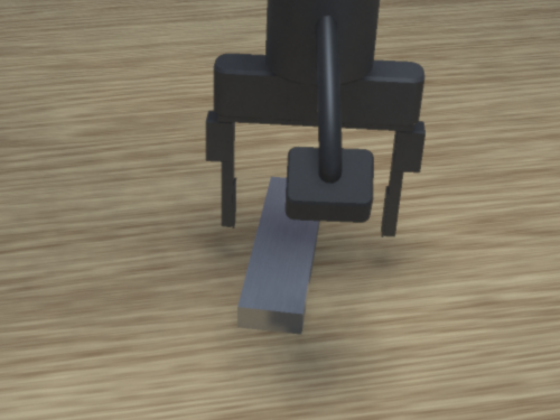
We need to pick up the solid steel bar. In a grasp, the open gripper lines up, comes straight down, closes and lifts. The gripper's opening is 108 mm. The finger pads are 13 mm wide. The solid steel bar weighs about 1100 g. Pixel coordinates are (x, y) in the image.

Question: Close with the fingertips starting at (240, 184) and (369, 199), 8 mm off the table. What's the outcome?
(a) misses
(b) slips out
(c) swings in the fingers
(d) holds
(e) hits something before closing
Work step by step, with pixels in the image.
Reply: Way in: clear.
The fingers overlap it by 10 mm from their tips.
Width at the pads: 44 mm
Once gripped, the pads press on it head-on.
Weight: about 1100 g
Center of mass: (284, 248), 86 mm horizontally from the middle of where it's gripped
That's more twist than the pads can resist.
Answer: c
